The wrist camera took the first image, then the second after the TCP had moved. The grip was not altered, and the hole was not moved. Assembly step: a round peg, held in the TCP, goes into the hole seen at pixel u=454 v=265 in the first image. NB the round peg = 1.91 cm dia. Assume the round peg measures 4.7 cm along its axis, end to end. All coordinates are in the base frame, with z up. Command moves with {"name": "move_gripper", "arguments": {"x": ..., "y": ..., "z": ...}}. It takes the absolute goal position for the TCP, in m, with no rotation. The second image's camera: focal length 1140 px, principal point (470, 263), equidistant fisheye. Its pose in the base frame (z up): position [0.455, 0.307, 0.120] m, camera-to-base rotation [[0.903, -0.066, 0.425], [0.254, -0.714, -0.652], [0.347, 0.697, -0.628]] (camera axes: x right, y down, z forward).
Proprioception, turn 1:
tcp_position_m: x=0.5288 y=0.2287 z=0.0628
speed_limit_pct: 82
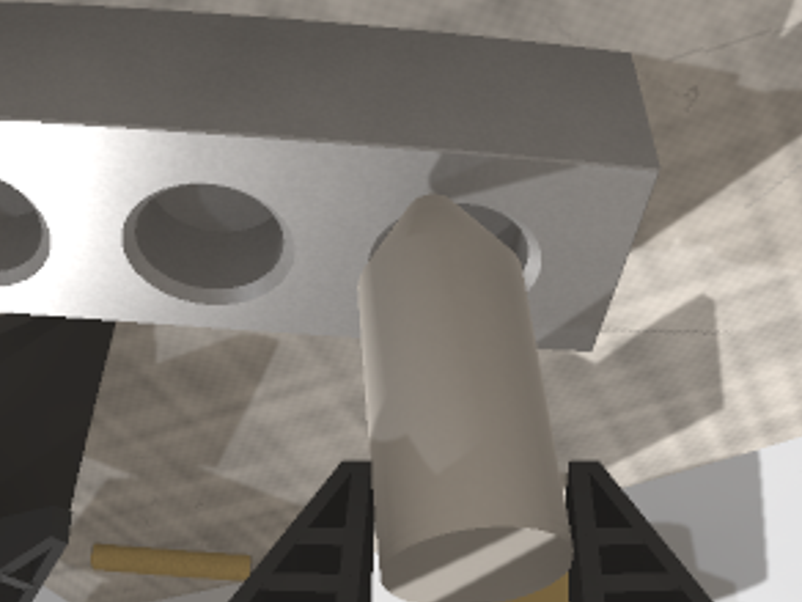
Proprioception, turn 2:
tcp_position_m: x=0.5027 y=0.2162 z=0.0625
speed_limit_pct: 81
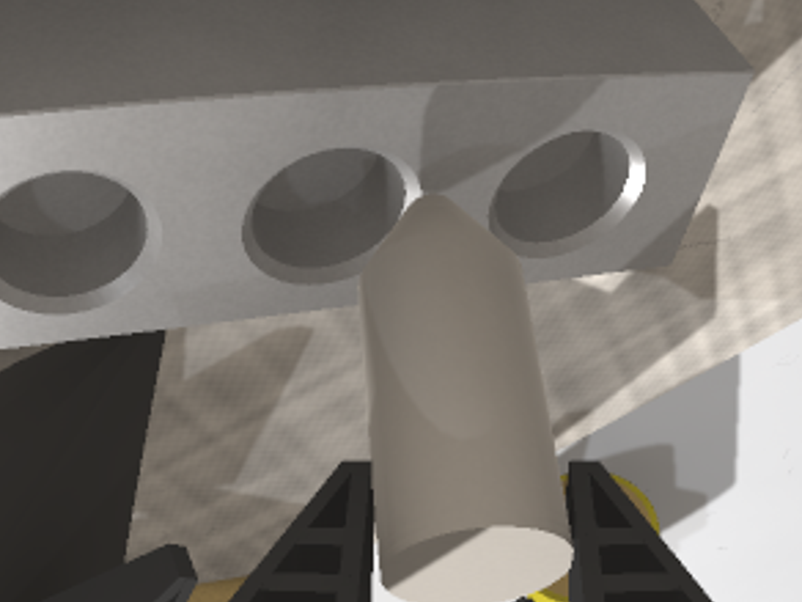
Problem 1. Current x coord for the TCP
0.5027 m
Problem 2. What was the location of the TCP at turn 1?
x=0.5288 y=0.2287 z=0.0628
